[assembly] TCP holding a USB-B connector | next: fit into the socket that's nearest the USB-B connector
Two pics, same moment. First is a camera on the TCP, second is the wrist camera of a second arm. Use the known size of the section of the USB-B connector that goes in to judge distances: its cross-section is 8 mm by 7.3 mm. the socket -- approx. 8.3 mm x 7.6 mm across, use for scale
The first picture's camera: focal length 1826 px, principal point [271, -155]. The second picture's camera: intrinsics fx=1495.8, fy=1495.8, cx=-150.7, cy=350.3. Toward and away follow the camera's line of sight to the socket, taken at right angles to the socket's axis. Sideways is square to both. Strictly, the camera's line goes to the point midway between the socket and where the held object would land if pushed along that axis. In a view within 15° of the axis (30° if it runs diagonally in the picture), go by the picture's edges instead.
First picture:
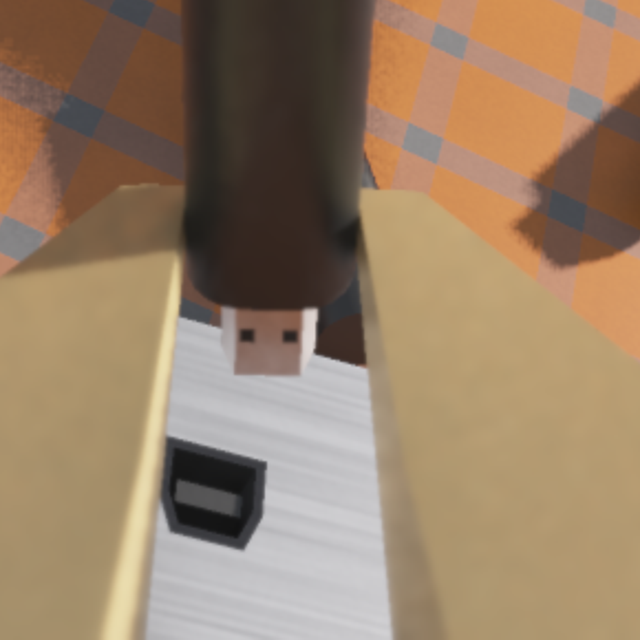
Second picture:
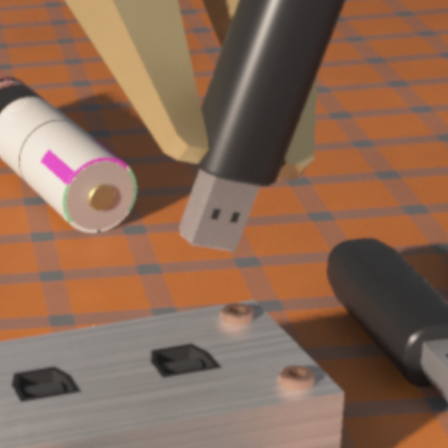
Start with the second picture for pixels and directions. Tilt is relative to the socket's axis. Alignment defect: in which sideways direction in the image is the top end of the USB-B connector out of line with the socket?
Right
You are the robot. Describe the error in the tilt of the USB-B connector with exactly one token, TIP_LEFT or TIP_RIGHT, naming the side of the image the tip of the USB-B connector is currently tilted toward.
TIP_LEFT
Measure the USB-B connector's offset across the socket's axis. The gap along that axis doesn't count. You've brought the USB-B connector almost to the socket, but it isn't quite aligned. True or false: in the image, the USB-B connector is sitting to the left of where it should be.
False
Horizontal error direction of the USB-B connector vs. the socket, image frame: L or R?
R
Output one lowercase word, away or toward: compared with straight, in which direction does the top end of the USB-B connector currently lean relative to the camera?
away
